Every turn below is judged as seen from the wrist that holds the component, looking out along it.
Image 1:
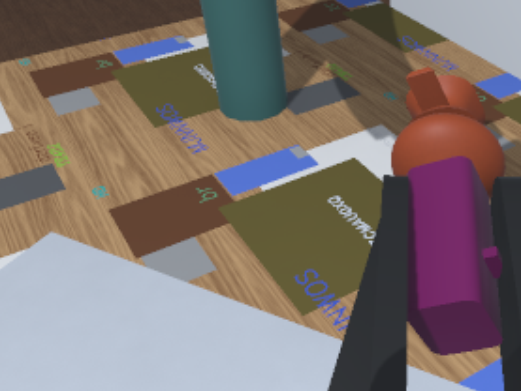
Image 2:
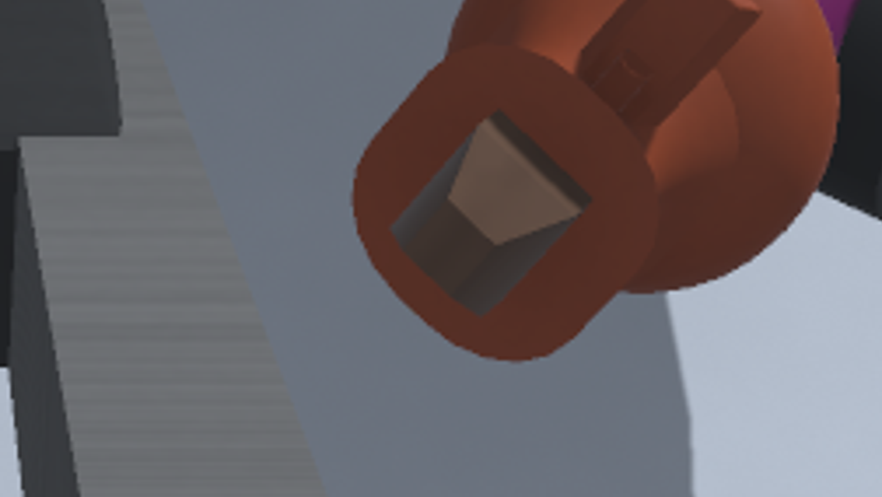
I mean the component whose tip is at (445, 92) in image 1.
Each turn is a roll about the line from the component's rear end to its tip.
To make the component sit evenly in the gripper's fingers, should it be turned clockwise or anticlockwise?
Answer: clockwise
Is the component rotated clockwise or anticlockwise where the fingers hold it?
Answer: anticlockwise
